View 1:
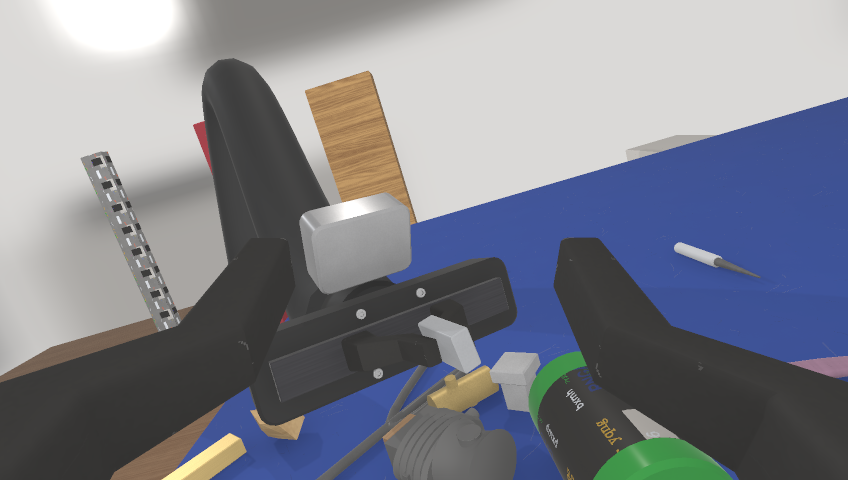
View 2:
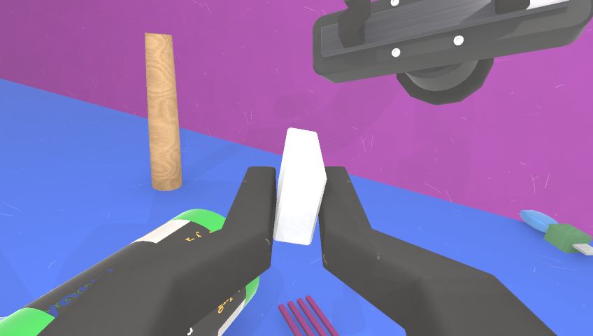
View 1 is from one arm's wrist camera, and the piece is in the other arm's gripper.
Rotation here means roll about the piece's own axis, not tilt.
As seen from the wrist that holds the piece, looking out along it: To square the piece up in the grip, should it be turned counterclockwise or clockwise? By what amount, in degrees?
counterclockwise, 10.5°
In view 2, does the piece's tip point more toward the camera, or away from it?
away
